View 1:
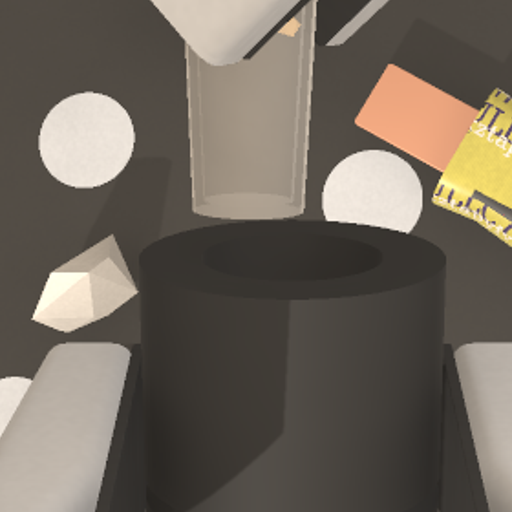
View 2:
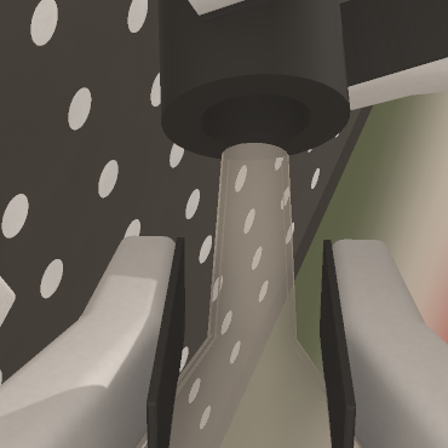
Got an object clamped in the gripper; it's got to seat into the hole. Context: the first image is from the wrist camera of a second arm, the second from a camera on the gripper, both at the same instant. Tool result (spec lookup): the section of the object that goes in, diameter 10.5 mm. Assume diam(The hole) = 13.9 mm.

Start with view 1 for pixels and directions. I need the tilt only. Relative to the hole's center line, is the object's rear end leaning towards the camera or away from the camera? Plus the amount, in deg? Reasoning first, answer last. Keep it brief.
If it were straight, the object would be seen about 77° from end-on
It's seen about 81° from end-on
Its rear end leans 81 - 77 = 4° away from the camera, so its tip points towards the camera
Final answer: 4° away

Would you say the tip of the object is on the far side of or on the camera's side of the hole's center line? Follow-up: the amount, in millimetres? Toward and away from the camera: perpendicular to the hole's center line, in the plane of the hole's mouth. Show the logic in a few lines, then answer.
View 1: tip at [248, 210], hole at [292, 256]
View 2: tip at [255, 157], hole at [255, 120]
Let g be the gap along the axis, d the offset away from view 1's camera, and s the offset to the right in view 1
s ≈ -3.3 mm
In view 1 it looks 3.5 mm out along the axis: 0.97 g + 0.26 d = 3.5
In view 2 it looks -0.4 mm across the axis (right is positive): -0.96 d - 0.29 s = -0.4
Solving: g = 3.2 mm, d = 1.4 mm
Final answer: 1.4 mm to the far side

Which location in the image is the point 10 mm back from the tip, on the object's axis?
[249, 76]

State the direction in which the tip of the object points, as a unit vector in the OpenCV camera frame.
[-0.01, 0.97, 0.25]

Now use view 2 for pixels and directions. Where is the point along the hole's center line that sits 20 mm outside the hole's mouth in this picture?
[265, 275]

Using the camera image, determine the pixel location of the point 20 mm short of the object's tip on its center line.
[252, 311]

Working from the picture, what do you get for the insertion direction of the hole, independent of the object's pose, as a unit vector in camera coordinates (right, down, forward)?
[-0.05, -0.93, 0.37]

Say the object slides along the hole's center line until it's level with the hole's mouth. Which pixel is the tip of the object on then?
[253, 133]

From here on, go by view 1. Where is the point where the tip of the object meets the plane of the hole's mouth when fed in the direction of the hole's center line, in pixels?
[248, 251]
